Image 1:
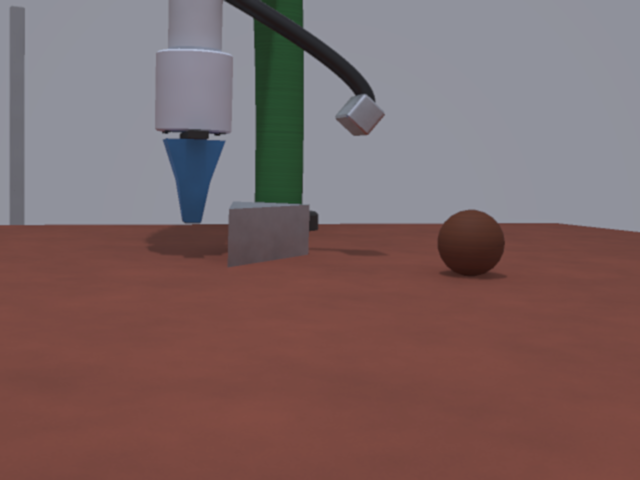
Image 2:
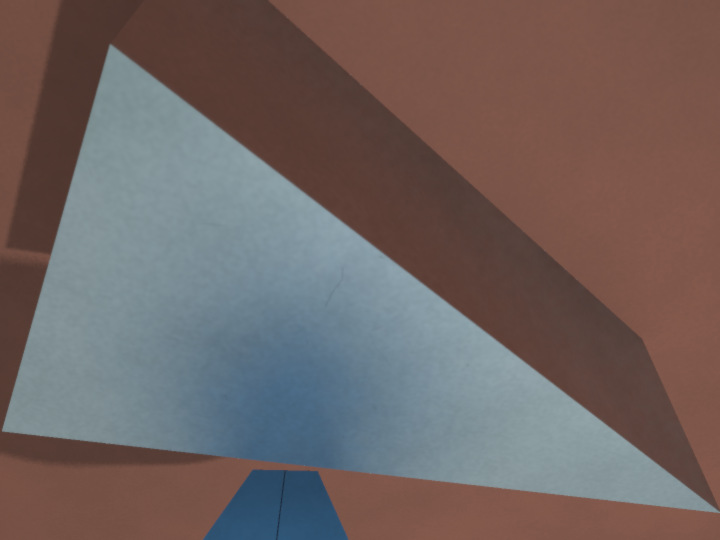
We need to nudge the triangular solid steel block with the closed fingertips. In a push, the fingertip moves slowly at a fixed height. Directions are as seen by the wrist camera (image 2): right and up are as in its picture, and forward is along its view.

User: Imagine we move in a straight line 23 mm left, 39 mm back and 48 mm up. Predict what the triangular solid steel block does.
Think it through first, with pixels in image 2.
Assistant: The push goes from [286, 486] to [93, 235].
In image 2, it goes mostly up.
The center of mass is at [328, 280]. Projected to the push's height, it's at [327, 300].
The push's line passes left of the center of mass.
Pushing up, left of the center of mass, turns it clockwise.
Answer: It slides, and turns clockwise by about 35° (seen from above).
